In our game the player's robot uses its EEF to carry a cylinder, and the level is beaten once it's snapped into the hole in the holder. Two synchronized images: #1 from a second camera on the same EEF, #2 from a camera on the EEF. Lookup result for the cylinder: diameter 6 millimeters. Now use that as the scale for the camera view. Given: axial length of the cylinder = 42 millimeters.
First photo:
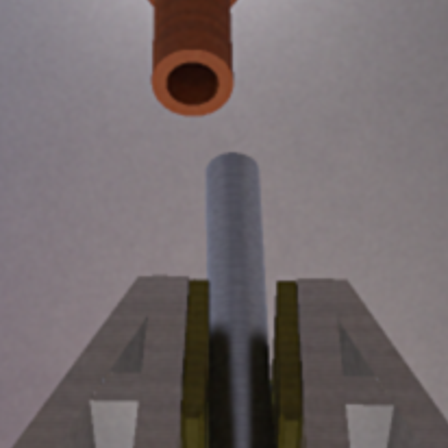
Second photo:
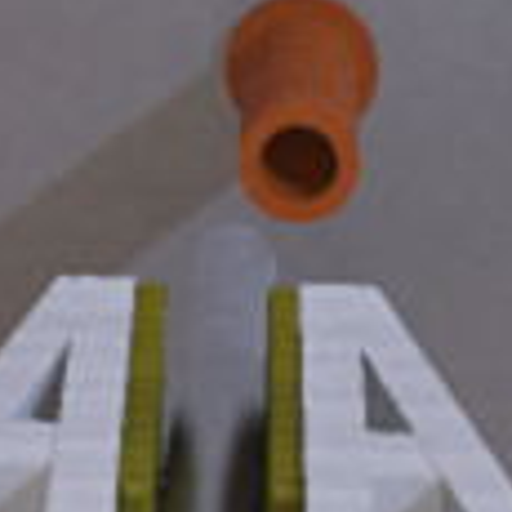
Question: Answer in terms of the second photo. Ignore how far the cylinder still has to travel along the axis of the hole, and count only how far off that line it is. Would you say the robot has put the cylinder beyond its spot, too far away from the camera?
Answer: Yes
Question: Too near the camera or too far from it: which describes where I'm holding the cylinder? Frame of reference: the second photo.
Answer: Too far from it.
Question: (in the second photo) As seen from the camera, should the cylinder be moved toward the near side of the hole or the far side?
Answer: near
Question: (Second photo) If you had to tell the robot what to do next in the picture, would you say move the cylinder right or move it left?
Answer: I'd say move it right.
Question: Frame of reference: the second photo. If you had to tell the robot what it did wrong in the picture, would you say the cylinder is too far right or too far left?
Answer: I'd say it's too far left.
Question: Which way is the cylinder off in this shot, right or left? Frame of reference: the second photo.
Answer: It's off to the left.
